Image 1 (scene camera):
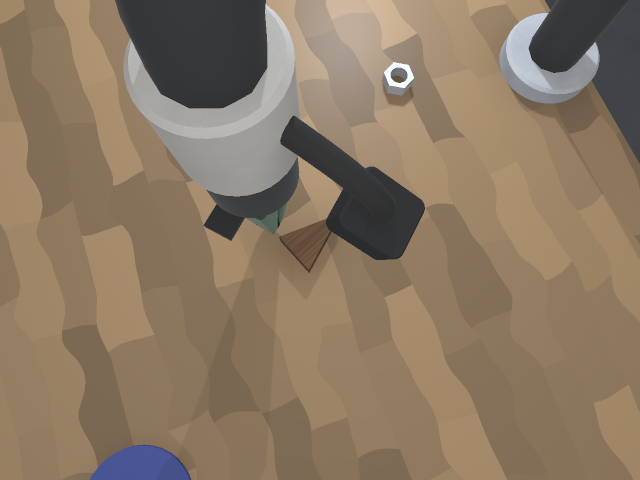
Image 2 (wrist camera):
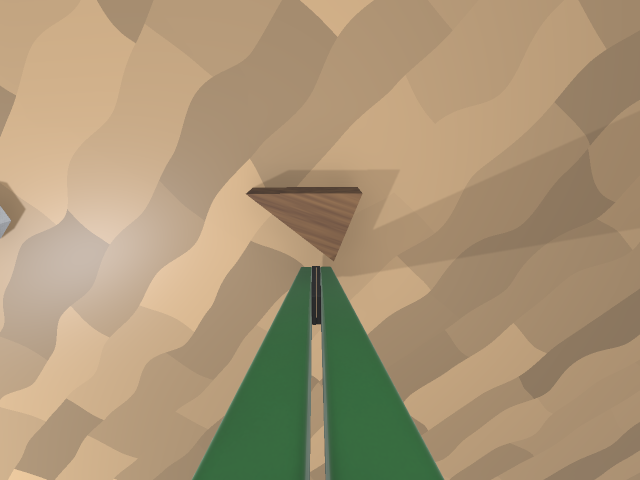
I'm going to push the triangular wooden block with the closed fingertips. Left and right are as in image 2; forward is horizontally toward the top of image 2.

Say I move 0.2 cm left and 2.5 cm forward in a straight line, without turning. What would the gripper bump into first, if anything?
The triangular wooden block
